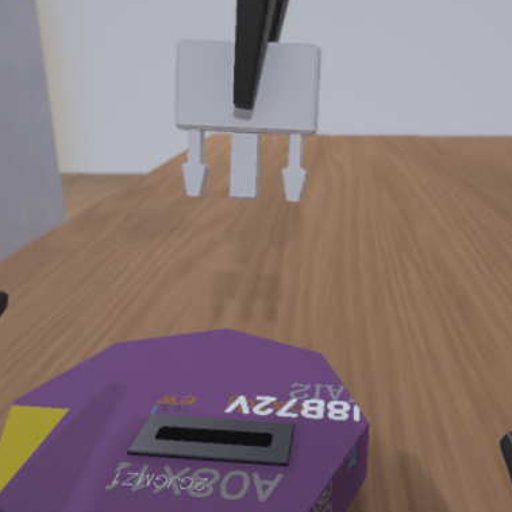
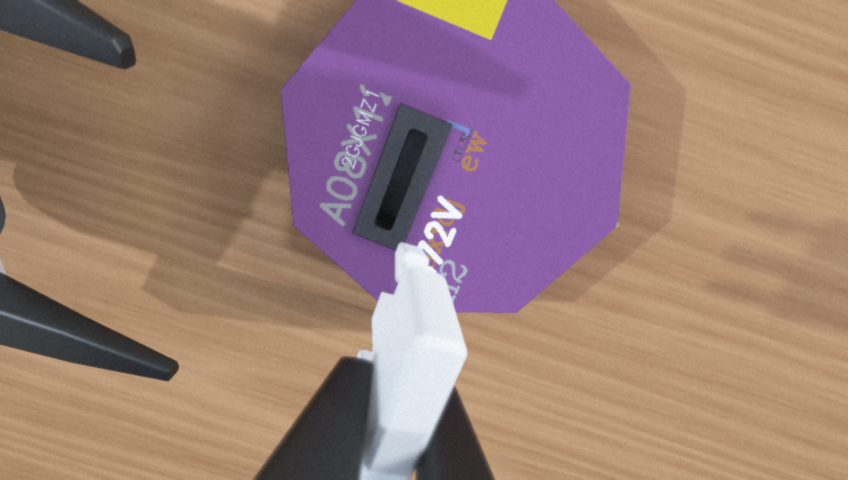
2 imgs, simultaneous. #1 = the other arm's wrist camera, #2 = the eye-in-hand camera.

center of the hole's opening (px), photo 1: (214, 436)
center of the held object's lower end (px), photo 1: (243, 198)
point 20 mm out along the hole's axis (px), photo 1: (210, 378)
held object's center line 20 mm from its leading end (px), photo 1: (246, 123)
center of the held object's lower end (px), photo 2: (387, 307)
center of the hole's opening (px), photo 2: (400, 181)
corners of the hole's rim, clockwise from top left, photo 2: (410, 126), (429, 134), (390, 232), (372, 224)
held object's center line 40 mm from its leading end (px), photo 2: (400, 444)
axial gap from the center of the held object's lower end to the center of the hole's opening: 71.5 mm
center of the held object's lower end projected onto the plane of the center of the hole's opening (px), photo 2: (414, 216)
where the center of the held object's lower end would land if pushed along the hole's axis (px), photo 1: (250, 420)
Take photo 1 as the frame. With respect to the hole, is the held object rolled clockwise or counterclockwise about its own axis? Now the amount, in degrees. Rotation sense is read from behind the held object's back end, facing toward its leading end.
counterclockwise, 2°
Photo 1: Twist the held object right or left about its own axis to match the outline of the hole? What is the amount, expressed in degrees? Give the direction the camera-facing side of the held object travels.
left, 2°
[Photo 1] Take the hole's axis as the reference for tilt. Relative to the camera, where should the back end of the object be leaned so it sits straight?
Toward the camera
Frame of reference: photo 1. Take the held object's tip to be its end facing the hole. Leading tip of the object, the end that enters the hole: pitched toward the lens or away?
Toward the lens
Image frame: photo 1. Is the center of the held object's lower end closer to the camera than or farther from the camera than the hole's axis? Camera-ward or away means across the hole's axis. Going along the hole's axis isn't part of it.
farther
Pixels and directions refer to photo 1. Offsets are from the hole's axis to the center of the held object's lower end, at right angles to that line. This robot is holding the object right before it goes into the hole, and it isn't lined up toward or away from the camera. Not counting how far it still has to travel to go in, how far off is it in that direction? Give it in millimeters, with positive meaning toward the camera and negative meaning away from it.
-6.2 mm
